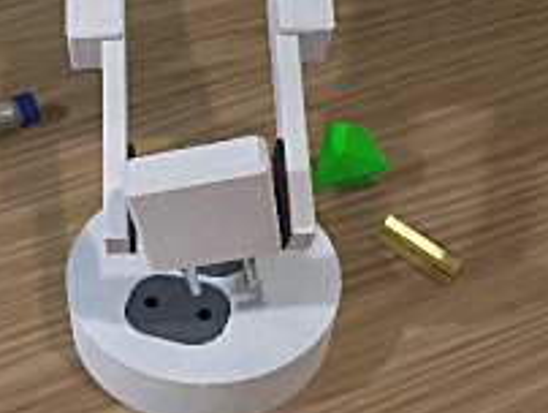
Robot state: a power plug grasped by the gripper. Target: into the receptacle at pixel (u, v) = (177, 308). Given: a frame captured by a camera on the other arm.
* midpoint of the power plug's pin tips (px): (223, 286)
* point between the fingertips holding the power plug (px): (209, 244)
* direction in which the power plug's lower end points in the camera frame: [0.22, 0.57, 0.79]
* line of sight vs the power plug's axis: 40 degrees
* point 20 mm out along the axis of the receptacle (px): (178, 269)
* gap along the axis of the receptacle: 16.1 mm
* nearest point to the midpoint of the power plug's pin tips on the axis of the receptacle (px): (178, 277)
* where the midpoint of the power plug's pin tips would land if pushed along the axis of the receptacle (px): (221, 317)
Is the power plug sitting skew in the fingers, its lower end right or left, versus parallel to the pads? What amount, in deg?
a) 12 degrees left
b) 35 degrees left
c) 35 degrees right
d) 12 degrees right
d
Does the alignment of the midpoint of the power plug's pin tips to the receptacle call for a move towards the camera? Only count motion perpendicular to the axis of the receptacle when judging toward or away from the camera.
no
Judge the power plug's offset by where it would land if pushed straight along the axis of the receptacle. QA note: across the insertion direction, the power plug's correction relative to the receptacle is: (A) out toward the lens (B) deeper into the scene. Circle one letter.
B
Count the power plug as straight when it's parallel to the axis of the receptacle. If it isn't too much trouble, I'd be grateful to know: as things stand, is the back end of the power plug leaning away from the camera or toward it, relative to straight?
Toward
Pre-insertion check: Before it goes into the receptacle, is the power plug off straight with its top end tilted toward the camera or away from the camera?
Its top end is tilted 2° toward the camera.
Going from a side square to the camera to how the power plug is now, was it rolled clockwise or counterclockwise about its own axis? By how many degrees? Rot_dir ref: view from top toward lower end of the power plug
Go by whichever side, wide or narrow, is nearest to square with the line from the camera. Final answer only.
clockwise, 7 degrees
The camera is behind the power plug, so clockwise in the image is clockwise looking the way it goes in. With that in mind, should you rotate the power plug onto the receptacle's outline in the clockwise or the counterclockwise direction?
Rotate it in the clockwise direction.
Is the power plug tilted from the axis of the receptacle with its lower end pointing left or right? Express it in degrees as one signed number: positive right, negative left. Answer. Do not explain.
11
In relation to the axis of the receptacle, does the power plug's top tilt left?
yes
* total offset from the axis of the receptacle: 15.5 mm
